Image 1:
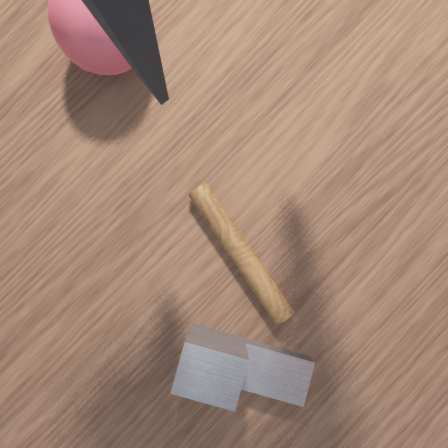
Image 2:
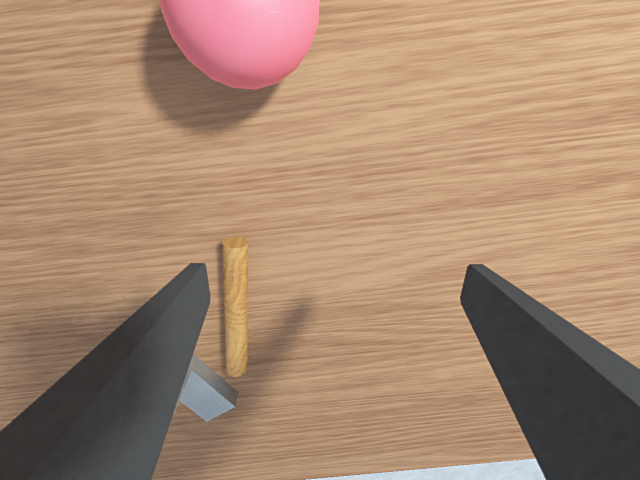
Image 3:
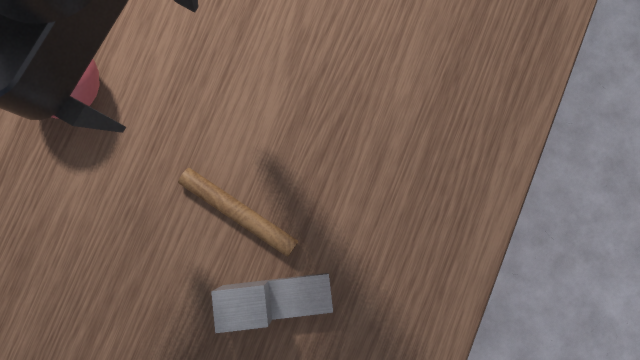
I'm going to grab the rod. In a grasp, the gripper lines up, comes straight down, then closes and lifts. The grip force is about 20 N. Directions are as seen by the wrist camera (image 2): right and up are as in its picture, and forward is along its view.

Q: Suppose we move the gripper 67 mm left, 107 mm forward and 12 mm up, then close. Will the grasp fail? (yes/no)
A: no

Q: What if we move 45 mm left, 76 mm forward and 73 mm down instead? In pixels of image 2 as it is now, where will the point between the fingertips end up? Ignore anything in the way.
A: (254, 391)

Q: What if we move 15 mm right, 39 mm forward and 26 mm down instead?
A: (364, 325)

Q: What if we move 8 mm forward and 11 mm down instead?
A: (336, 307)

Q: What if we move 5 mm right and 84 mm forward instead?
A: (338, 265)

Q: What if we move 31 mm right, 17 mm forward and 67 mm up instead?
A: (409, 116)

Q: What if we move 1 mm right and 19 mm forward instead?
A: (337, 276)

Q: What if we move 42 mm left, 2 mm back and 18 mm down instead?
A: (223, 331)

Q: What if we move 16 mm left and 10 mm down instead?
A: (294, 307)
